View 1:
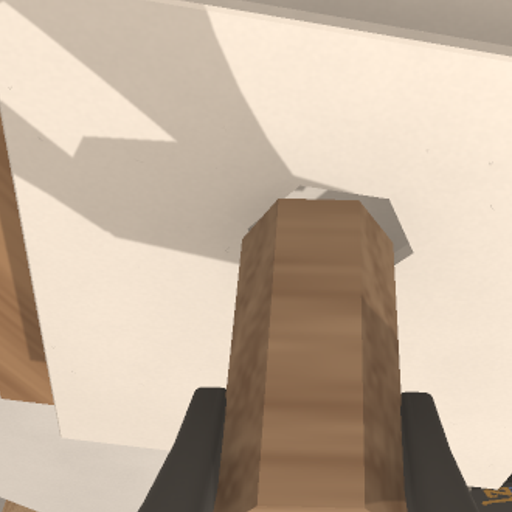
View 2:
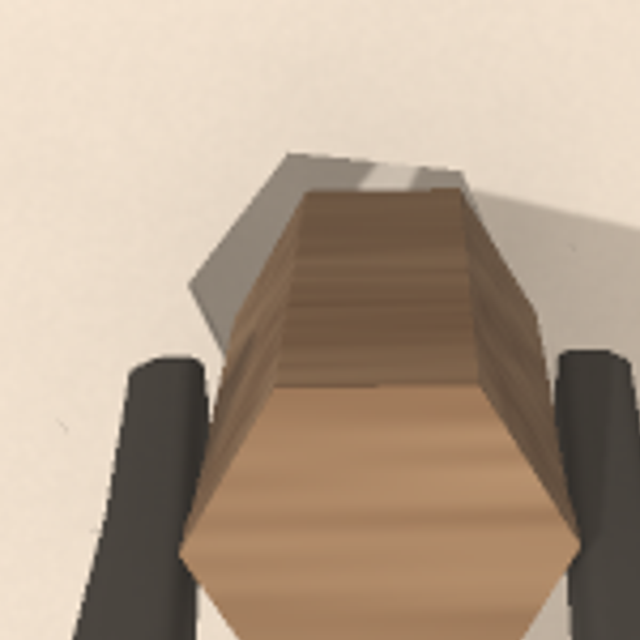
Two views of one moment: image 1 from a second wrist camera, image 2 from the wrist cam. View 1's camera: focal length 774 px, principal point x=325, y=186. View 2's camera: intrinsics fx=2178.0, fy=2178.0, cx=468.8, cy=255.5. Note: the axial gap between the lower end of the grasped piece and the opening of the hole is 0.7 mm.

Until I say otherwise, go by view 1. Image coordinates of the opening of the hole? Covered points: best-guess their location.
x=331, y=241
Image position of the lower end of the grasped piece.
x=317, y=241
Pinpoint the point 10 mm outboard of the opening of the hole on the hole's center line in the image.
x=327, y=303
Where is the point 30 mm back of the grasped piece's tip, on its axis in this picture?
x=311, y=470
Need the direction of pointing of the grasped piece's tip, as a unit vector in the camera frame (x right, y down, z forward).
[0.01, -0.76, 0.65]
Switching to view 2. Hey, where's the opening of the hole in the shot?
x=358, y=302
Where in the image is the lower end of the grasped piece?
x=385, y=316
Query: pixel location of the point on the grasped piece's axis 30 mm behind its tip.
x=381, y=497
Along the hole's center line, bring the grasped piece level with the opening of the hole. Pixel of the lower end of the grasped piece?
x=385, y=312
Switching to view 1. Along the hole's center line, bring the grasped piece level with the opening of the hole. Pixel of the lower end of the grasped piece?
x=318, y=236
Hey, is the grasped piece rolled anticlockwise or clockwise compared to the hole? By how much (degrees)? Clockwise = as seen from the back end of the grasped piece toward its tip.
anticlockwise, 8 degrees
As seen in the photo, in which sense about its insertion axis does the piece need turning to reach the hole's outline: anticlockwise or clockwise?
clockwise
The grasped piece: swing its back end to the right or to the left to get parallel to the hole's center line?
left
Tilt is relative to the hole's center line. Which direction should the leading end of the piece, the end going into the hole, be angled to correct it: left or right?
right
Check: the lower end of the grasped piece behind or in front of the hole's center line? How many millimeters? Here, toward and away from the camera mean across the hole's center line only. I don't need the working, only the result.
in front, 1 mm
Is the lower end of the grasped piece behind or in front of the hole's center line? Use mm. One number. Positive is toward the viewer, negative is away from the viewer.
1
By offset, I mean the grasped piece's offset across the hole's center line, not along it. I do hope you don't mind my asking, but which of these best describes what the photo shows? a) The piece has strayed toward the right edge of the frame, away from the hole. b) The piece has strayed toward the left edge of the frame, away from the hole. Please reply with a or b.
b
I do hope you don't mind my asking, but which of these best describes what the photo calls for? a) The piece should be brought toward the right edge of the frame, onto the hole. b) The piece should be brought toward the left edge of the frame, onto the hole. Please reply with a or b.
a
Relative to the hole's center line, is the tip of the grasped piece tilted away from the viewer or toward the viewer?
toward
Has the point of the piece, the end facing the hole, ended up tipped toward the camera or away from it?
Toward the camera
